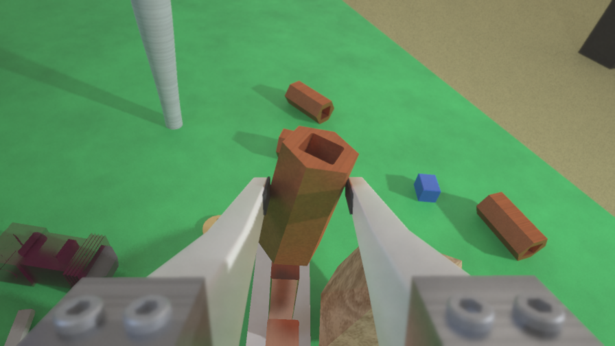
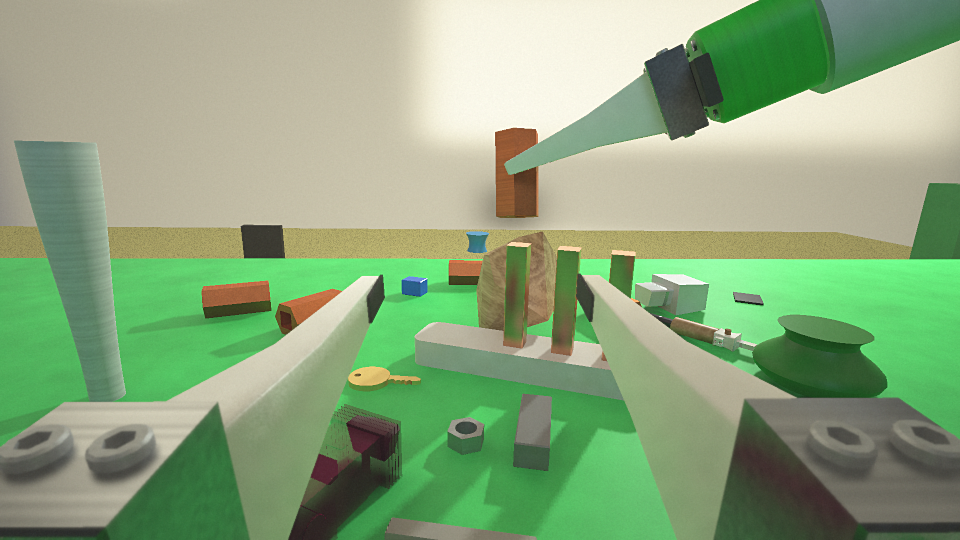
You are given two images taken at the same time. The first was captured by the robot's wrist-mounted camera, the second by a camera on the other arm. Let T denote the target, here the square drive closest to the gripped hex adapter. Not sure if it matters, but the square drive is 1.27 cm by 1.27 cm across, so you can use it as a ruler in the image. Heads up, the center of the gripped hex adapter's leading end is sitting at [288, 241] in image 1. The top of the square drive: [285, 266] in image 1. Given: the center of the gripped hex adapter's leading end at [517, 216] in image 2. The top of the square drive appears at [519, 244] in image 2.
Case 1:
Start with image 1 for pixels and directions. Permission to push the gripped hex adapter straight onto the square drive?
Not yet. Tilt the gripped hex adapter's upper end 9° to the left and 6° toward the viewer, pivoting on its leading end. Twist it 24° anticlockwise, as seen from its upper end. Move the gripped hex adapter 1.6 mm toward the viewer. Then guide it straight on.
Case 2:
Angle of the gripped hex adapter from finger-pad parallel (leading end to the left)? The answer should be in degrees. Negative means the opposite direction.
16
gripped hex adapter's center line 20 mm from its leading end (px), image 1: [300, 208]
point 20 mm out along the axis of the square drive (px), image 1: [288, 240]
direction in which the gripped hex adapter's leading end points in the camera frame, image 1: [-0.26, 0.76, 0.60]
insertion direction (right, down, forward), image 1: [-0.10, 0.72, 0.69]
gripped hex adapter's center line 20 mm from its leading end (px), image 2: [517, 183]
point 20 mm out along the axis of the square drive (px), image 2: [520, 211]
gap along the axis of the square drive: 16.6 mm
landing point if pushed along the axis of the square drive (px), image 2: [516, 244]
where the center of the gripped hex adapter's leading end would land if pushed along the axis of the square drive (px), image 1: [285, 263]
